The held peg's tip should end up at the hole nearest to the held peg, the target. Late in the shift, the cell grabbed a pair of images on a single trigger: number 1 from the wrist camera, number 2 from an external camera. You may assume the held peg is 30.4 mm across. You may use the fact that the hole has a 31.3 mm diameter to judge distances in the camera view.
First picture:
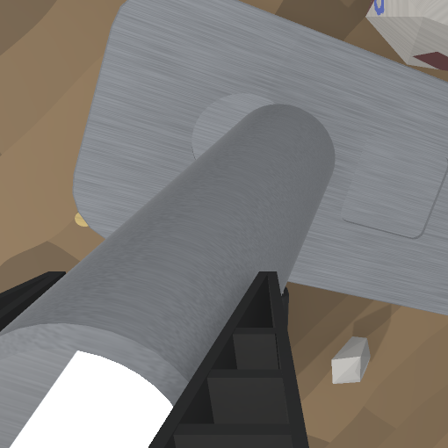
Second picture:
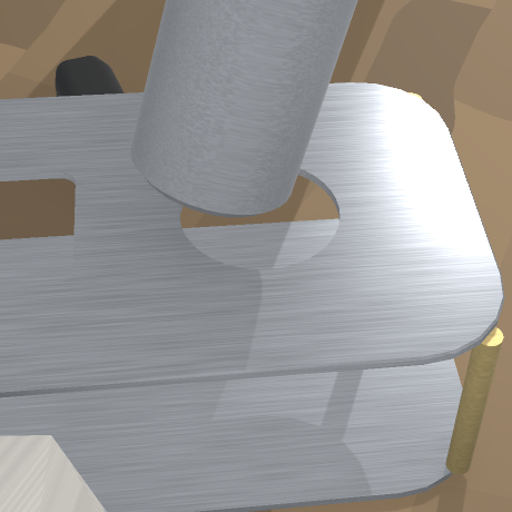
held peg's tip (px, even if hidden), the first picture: x=284, y=153
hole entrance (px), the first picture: x=245, y=144
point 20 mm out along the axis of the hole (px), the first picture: x=250, y=160
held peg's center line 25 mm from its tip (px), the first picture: x=264, y=181
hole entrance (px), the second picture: x=260, y=212
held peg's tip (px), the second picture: x=209, y=176
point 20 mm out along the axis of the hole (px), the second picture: x=260, y=131
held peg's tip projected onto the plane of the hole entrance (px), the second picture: x=211, y=226
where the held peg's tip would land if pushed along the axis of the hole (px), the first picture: x=279, y=143

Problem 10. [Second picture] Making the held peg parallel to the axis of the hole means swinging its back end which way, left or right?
left

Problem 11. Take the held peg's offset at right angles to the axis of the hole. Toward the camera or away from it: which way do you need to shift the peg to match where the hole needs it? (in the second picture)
Away

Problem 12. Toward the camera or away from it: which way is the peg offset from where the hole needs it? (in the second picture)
Toward

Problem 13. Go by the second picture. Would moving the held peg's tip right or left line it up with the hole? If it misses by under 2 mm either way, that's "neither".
right

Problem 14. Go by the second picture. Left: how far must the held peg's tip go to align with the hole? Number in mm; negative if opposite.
-9

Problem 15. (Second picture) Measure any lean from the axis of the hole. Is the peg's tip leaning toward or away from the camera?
It's leaning toward the camera.

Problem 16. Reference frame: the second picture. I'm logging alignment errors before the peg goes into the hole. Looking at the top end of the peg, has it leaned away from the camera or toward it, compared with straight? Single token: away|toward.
away
